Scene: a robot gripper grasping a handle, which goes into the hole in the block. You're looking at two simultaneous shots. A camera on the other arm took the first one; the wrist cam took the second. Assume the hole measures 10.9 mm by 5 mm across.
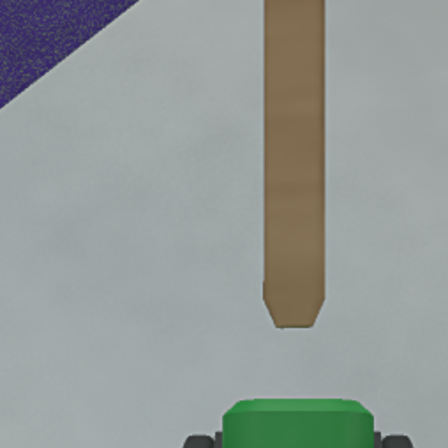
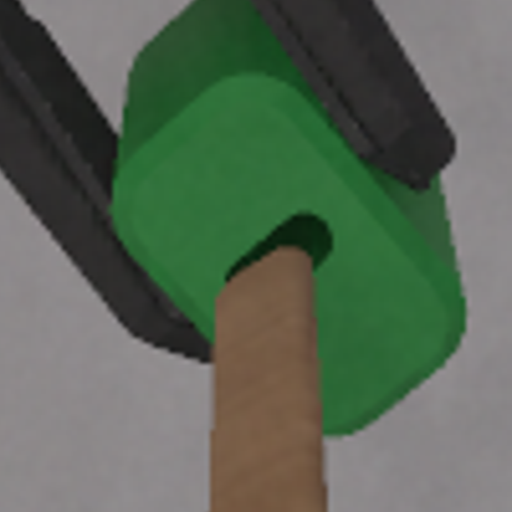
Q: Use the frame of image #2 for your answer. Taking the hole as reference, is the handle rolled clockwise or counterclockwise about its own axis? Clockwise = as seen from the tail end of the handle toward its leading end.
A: Clockwise
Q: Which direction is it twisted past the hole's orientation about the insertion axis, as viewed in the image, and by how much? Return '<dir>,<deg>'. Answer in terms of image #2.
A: clockwise,8.7
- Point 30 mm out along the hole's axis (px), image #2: (282, 384)
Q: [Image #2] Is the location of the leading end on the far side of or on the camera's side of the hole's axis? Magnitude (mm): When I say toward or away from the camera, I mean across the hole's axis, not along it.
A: Camera's side, 3.2 mm
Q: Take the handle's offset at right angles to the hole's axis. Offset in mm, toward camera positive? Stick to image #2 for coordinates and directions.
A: 3.2 mm
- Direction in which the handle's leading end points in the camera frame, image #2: [-0.02, -0.53, 0.84]
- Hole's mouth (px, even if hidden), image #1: (301, 410)
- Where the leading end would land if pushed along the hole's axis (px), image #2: (263, 227)
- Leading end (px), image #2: (263, 270)
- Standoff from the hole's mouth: 11.6 mm
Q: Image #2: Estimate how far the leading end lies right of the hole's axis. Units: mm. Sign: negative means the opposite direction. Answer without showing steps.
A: -1.3
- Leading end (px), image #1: (294, 326)
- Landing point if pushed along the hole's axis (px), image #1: (294, 408)
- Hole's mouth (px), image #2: (278, 262)
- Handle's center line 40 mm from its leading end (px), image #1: (294, 53)
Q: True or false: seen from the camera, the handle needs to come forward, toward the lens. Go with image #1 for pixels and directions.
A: False
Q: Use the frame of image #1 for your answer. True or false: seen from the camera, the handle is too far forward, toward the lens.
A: True
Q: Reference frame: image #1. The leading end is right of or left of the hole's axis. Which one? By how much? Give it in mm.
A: Left, 1.0 mm
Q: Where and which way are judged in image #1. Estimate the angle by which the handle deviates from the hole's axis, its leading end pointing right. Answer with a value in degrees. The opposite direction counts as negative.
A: 0.0
